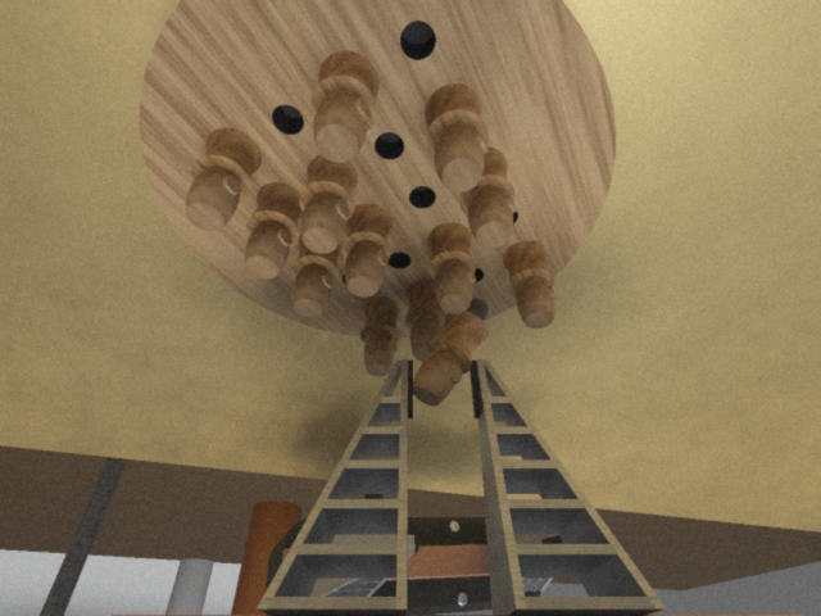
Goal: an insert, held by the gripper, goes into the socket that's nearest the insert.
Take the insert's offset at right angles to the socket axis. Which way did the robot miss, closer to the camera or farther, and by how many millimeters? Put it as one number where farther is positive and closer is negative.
-4.9 mm

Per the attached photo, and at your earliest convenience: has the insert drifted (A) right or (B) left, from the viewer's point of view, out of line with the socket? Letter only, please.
A

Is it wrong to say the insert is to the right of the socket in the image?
No

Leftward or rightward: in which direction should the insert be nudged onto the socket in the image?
Leftward

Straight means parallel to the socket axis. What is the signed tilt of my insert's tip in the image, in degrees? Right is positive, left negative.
28.4°

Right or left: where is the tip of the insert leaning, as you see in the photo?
right
